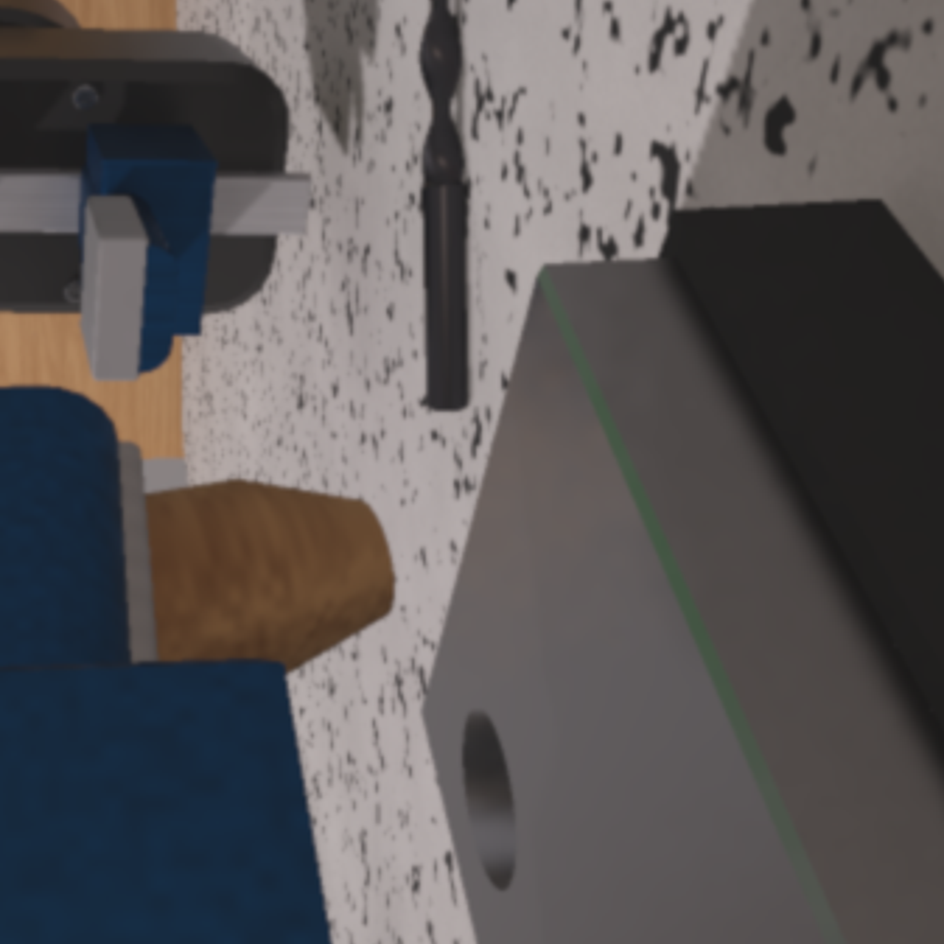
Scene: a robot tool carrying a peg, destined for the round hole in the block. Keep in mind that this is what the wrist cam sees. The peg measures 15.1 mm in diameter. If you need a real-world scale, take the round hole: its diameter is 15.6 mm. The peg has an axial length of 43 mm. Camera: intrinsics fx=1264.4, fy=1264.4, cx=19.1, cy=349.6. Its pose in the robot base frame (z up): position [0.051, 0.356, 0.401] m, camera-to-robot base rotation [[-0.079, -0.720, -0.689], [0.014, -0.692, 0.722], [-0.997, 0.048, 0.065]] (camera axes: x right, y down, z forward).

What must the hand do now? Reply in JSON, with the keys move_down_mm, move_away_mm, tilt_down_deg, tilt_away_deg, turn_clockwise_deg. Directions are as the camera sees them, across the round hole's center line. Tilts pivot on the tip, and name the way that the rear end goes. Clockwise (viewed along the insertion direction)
{"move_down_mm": 19.2, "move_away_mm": 24.0, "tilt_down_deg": -8, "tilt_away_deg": 7, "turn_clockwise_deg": 0}

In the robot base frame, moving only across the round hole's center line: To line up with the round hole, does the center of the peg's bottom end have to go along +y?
no

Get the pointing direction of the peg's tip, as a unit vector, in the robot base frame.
[-0.04, 0.19, -0.98]

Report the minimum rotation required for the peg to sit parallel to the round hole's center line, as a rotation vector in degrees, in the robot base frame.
[-11, -2, 0]
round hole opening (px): x=487, y=796
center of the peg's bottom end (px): x=370, y=557
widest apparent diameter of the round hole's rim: 186 px
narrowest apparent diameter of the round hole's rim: 47 px
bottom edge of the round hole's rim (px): x=498, y=890
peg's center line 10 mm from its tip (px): x=243, y=579
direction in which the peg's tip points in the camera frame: [0.98, -0.15, 0.10]
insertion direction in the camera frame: [1.00, -0.05, -0.06]
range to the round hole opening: 12.7 cm
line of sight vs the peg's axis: 70.8°
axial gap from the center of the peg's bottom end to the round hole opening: 1.29 cm
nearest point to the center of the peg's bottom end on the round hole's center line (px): x=341, y=800
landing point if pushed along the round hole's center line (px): x=544, y=551
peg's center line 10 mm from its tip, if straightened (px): x=237, y=562
